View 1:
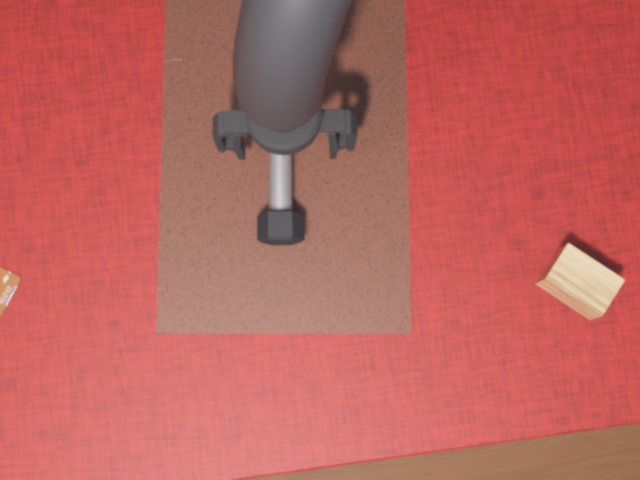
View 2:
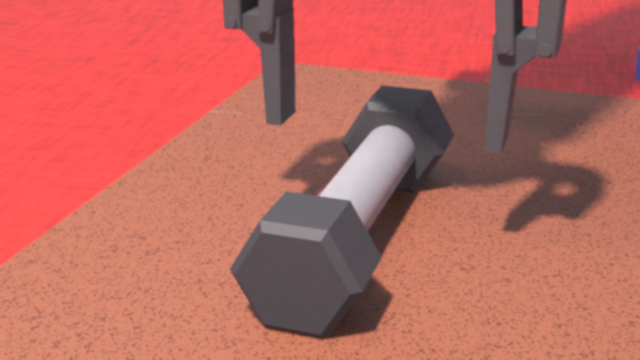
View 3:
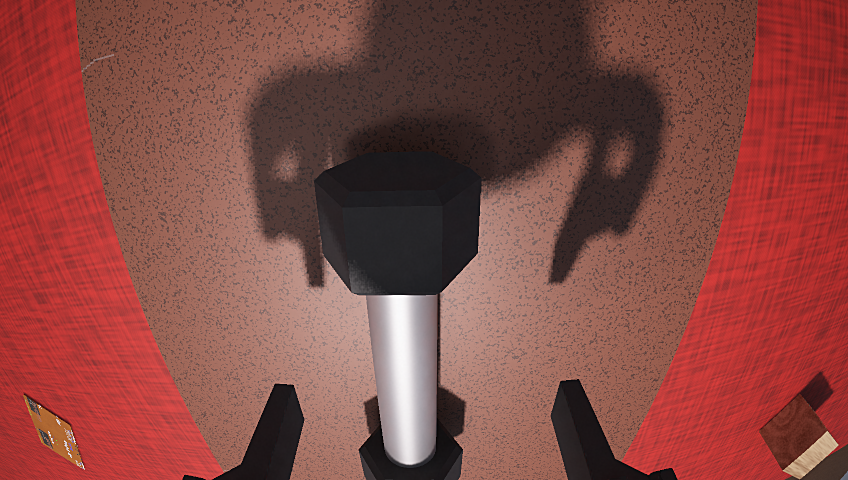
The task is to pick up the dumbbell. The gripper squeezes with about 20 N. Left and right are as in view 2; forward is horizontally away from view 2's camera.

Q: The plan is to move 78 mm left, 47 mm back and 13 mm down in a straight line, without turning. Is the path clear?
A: No
